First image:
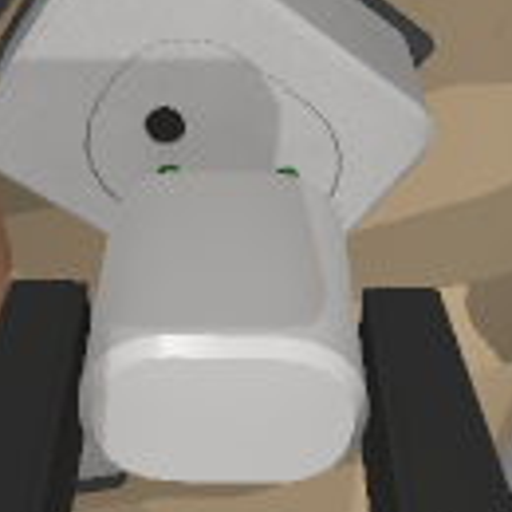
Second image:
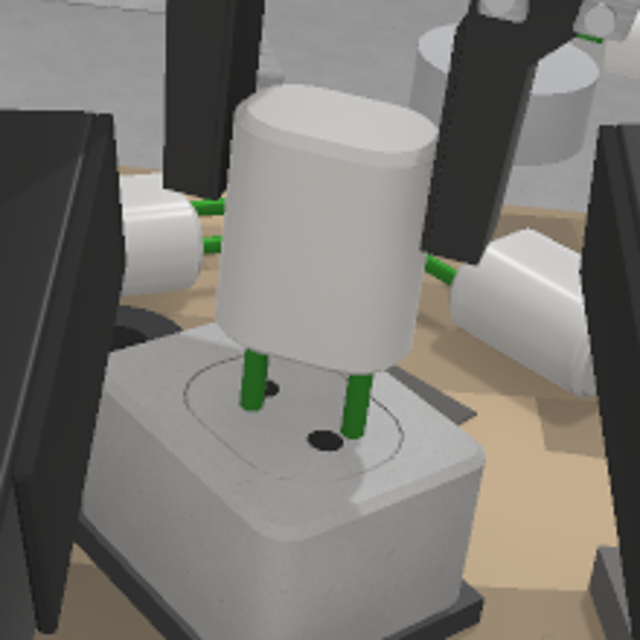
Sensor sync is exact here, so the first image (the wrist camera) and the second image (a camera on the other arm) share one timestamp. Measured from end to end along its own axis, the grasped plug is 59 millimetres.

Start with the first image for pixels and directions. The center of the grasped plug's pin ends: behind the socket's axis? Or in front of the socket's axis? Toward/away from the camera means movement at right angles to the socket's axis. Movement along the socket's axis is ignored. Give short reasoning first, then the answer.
The first image: tip at (228, 176), socket at (214, 157)
The second image: tip at (301, 420), socket at (292, 413)
Let g be the gap along the axis, d the offset away from the first image's camera, and s the offset to the right in the first image
s ≈ 2.4 mm
In the first image it looks 2.9 mm out along the axis: 0.47 g + 0.88 d - 0.01 s = 2.9
In the second image it looks -1.0 mm out along the axis: 0.83 g - 0.54 d - 0.14 s = -1.0
Solving: g = 1.0 mm, d = 2.8 mm
Final answer: Behind

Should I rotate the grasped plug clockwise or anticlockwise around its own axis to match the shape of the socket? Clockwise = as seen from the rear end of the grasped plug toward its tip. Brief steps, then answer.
Across its tip, its midline runs from (157, 174) to (299, 177)
Matched to the socket, that would run from (169, 137) to (284, 212)
So it's rolled about 35° anticlockwise
Final answer: Clockwise
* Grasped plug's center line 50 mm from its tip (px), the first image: (224, 372)
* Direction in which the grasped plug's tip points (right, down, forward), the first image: [0.00, -0.63, 0.78]
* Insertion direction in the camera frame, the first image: [0.00, -0.63, 0.78]
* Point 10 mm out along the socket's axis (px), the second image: (298, 367)
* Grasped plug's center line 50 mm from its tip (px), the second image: (334, 168)
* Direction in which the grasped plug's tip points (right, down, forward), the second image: [-0.13, 0.88, 0.46]
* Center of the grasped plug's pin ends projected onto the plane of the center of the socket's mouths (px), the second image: (300, 425)
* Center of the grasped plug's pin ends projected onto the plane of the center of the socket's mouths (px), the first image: (228, 173)

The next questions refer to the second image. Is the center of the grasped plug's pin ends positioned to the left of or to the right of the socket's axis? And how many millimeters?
Right, 1.7 mm

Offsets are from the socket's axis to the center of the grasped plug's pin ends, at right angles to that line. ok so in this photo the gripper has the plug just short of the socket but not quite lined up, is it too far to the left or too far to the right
too far to the right
